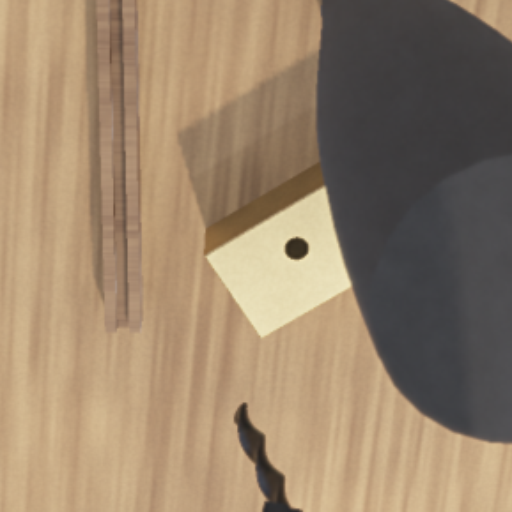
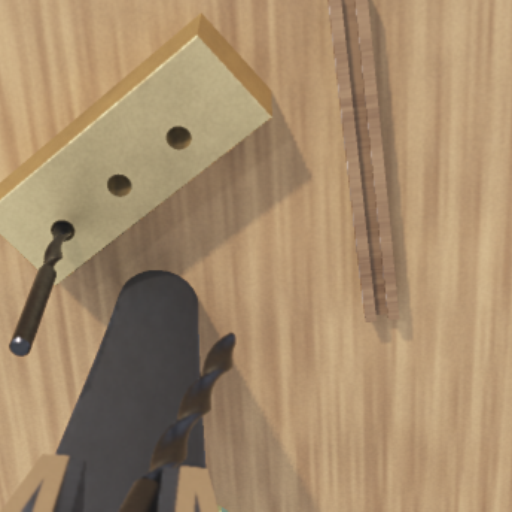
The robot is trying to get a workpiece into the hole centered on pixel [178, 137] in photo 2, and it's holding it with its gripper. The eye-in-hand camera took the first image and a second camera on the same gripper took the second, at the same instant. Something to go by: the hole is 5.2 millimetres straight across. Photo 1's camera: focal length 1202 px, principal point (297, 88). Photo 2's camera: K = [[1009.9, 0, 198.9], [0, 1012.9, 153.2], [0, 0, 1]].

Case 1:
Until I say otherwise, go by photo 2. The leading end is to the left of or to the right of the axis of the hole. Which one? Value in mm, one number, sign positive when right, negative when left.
+12.2
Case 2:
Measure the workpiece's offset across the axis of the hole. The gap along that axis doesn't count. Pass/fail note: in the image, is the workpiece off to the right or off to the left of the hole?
Off to the right
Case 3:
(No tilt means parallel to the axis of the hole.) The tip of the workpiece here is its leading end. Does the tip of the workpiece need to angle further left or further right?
Further left
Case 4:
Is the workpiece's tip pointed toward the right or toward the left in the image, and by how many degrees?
Toward the right, 15°
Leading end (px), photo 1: (240, 412)
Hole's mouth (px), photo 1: (296, 248)
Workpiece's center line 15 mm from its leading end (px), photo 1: (268, 474)
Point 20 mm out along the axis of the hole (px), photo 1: (302, 289)
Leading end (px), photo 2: (229, 343)
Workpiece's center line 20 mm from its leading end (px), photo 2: (181, 431)
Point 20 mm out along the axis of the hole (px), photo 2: (170, 182)
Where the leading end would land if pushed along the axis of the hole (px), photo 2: (239, 141)
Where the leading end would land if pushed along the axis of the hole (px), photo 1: (238, 237)
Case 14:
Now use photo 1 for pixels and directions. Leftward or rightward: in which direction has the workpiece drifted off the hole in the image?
Leftward
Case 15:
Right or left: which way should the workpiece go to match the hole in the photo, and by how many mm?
Right, 11.8 mm
